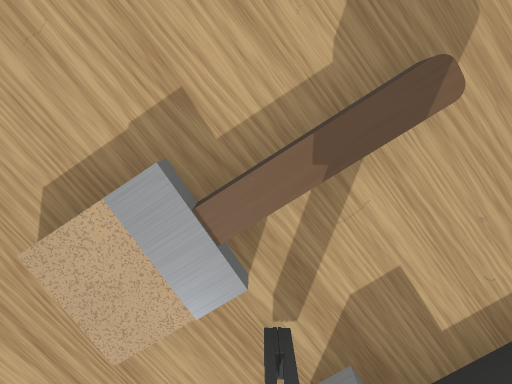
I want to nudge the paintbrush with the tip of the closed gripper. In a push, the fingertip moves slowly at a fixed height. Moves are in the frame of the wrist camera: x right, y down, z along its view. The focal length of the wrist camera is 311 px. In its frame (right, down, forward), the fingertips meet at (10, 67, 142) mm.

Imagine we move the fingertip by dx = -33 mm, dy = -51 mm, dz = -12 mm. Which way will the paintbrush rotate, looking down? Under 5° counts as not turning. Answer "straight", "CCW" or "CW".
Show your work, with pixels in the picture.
The push goes from (276, 339) to (201, 230).
In the picture, it goes mostly up.
The center of mass is at (198, 228).
The push's line passes through the center of mass.
Pushing up, through the center of mass, slides it with almost no turn.
Answer: straight
